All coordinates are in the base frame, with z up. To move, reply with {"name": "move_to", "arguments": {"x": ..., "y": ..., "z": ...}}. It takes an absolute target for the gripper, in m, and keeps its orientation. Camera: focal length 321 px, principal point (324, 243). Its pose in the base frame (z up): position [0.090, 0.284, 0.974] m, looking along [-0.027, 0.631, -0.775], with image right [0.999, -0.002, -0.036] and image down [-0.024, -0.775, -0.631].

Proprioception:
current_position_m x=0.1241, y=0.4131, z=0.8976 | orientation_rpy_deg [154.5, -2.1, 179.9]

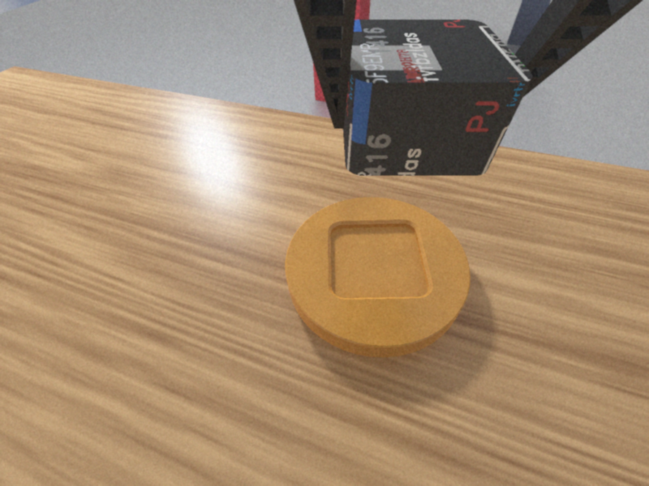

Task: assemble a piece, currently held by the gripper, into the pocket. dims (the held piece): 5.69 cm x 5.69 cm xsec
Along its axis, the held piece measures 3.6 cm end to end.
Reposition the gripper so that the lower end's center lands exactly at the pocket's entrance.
{"name": "move_to", "arguments": {"x": 0.1185, "y": 0.4131, "z": 0.8084}}
